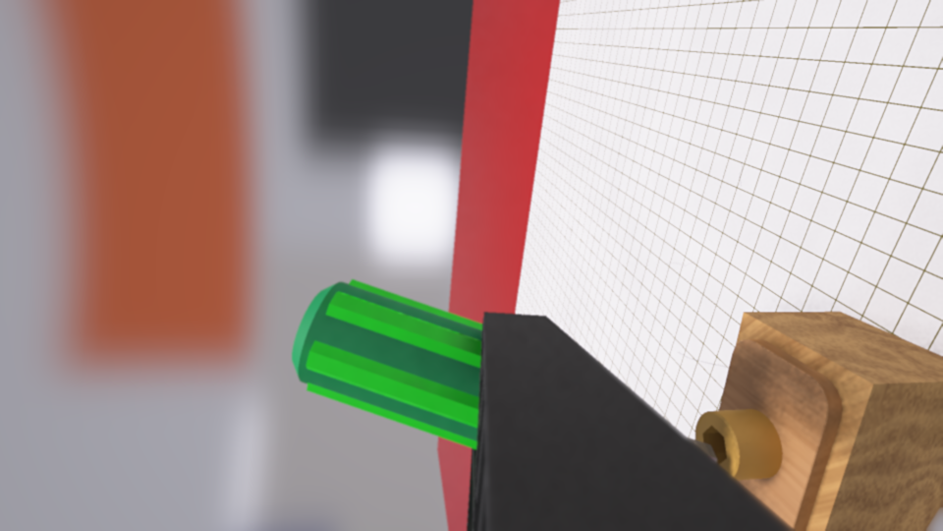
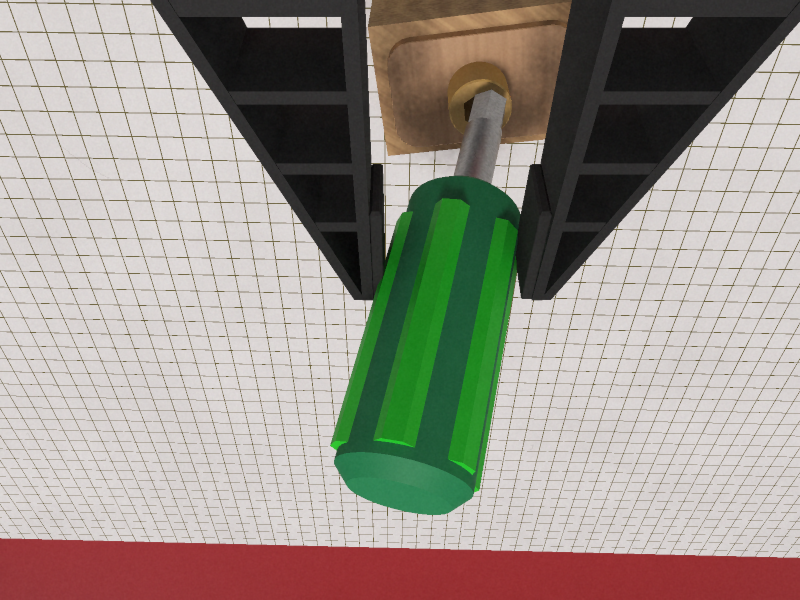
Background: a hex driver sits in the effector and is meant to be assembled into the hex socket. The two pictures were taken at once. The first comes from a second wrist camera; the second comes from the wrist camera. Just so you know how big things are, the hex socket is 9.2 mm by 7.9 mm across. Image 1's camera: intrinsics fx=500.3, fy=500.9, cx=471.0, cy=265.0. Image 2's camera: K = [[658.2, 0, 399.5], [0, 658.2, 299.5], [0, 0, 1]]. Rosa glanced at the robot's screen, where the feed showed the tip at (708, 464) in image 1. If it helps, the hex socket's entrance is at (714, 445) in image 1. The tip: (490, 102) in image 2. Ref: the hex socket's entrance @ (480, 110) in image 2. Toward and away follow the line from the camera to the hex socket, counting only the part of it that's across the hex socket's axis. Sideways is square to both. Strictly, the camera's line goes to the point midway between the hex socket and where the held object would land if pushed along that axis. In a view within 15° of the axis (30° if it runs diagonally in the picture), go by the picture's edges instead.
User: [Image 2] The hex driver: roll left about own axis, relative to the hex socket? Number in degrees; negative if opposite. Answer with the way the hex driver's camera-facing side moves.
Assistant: -7

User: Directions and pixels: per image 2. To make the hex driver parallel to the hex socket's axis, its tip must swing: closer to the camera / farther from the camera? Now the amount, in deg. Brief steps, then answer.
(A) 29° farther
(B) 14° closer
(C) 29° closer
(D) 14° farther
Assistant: Tip at (490, 102)
50 mm back along its center line: (451, 271)
If it were straight, that would be at (512, 220)
The difference has a component of 49.7 px farther from the camera
At about 4.15 px/mm, that's 49.7 / 4.15 = 12.0 mm
Its back end leans asin(12.0 / 50) = 14° that way, so its tip points closer to the camera
So: D

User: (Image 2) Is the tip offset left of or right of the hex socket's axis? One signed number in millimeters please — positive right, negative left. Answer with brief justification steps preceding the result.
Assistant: Tip at (490, 102), hex socket at (480, 110)
Gap along the axis ≈ 3.5 mm
Pushed straight in, it lands at (489, 96)
Its miss has a component of 11.1 px right
Scale that way ≈ 4.13 px/mm
Offset = 11.1 / 4.13 = 2.7 mm
So: 2.7

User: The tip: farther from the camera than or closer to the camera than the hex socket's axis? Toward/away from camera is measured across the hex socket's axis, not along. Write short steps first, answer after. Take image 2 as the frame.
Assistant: Image 2: tip at (490, 102), hex socket at (480, 110)
Image 1: tip at (708, 464), hex socket at (714, 445)
Let g be the gap along the axis, d the offset away from image 2's camera, and s the offset to the right in image 2
s ≈ 2.7 mm
In image 2 it looks -1.4 mm out along the axis: 0.43 g + 0.9 d - 0.02 s = -1.4
In image 1 it looks 2.2 mm out along the axis: 0.82 g + 0.49 d + 0.3 s = 2.2
Solving: g = 3.6 mm, d = -3.2 mm
So: closer
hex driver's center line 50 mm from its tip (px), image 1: (500, 392)
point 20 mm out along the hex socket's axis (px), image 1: (635, 450)
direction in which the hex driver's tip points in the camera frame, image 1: [0.95, 0.32, -0.01]
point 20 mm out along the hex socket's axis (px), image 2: (486, 149)
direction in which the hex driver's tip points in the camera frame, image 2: [0.23, -0.84, 0.50]
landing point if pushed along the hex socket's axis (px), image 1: (721, 463)
